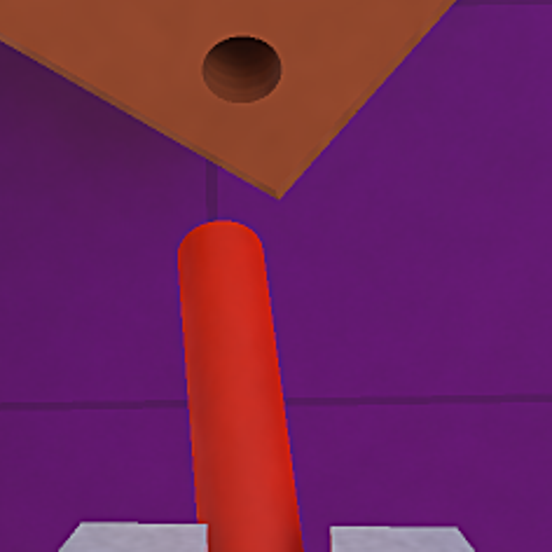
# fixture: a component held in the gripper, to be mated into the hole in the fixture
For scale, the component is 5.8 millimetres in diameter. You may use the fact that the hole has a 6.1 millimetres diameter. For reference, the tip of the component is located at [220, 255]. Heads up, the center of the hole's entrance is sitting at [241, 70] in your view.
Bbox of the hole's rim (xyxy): [202, 36, 281, 103]
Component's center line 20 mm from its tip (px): [242, 466]
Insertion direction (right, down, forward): [-0.02, -0.50, 0.86]
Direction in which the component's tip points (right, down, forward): [-0.08, -0.51, 0.86]
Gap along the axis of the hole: 22.5 mm
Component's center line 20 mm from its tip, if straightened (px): [225, 466]
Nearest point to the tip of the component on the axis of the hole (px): [249, 251]
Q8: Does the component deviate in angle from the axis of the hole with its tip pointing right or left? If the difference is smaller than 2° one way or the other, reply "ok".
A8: Left
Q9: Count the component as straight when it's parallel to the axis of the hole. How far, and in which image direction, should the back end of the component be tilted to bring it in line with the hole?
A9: 3° to the left
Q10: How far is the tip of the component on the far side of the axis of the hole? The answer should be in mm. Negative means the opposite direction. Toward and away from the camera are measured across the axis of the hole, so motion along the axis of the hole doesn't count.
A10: 0.3
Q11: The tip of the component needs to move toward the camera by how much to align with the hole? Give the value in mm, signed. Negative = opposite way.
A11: 0.3
